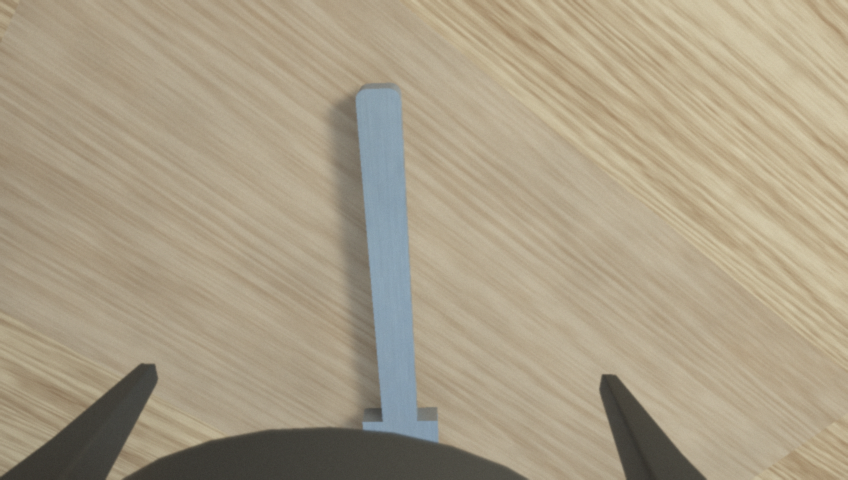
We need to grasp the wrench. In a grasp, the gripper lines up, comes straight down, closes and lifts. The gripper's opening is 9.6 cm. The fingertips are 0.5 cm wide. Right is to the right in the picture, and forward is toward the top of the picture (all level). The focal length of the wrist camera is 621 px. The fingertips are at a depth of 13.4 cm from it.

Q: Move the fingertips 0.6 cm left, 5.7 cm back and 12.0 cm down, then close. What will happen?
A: It's held firmly, and lifts cleanly.

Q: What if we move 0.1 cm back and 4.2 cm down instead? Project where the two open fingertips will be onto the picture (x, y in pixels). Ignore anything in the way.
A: (217, 277) and (564, 285)

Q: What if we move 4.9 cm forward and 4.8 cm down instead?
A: (196, 94) and (578, 102)
